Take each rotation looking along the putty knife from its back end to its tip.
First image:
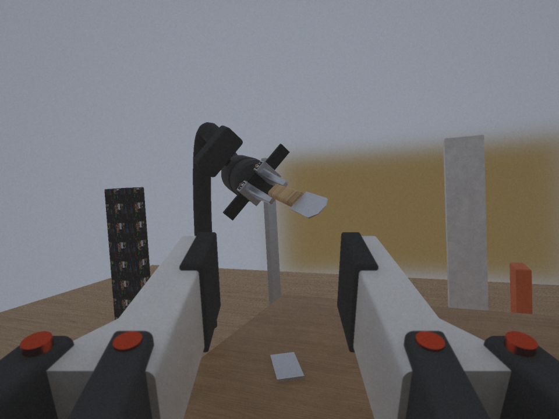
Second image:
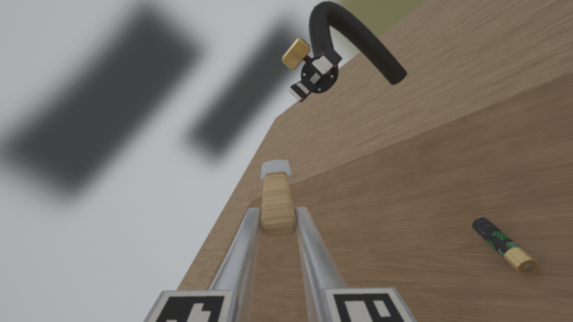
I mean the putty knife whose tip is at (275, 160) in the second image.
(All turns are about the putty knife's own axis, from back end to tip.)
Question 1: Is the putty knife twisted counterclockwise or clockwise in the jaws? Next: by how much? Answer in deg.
6° counterclockwise

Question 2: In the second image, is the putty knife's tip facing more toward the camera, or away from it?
away
